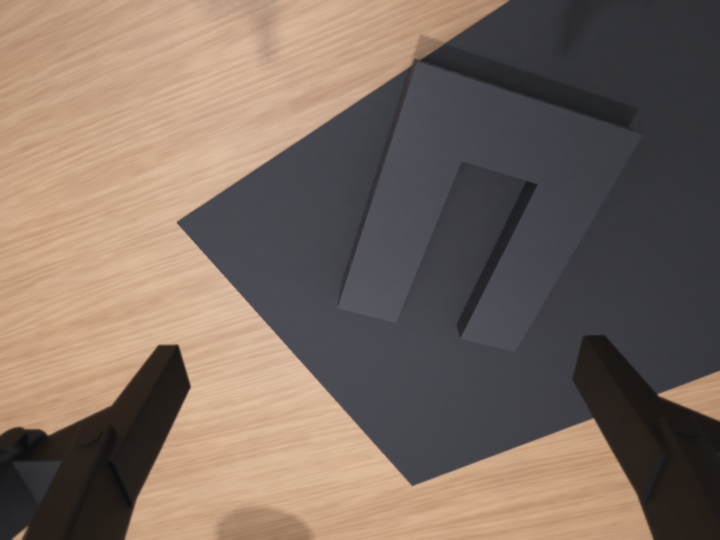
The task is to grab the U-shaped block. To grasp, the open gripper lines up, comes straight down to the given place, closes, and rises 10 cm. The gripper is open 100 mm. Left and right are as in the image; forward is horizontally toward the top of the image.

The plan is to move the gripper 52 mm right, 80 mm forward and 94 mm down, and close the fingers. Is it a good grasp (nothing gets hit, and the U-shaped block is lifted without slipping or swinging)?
No
